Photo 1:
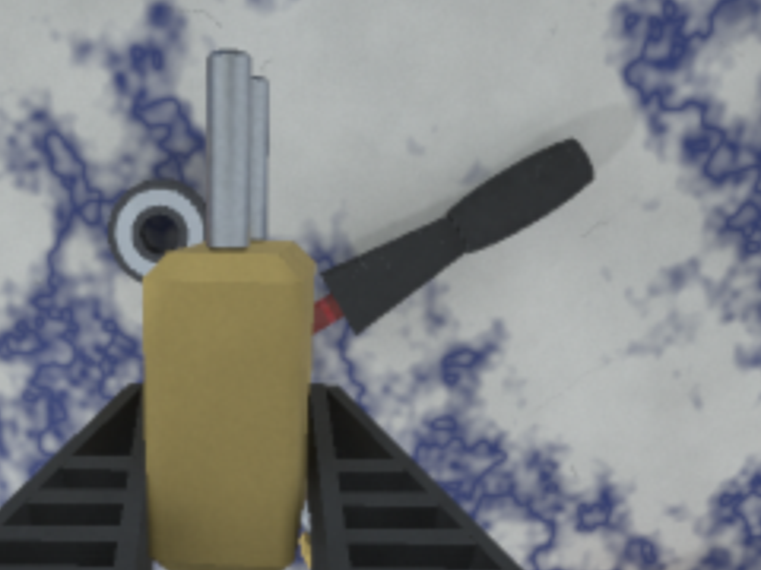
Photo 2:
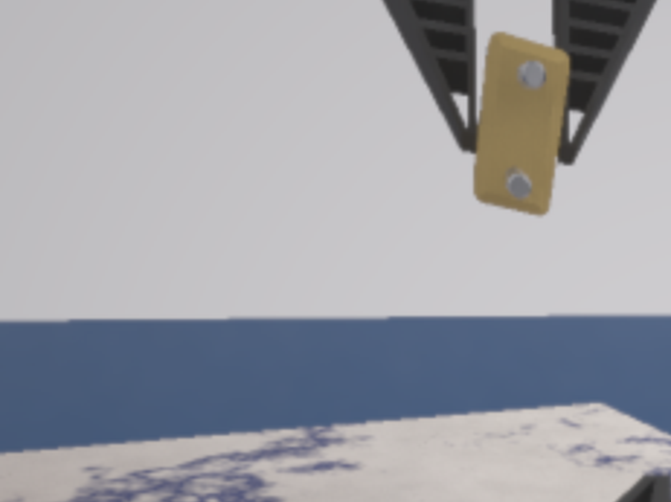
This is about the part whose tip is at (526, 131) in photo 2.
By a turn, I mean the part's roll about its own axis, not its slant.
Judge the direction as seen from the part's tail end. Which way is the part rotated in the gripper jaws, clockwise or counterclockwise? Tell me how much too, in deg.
7° counterclockwise

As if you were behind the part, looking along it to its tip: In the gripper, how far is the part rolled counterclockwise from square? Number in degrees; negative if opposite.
7
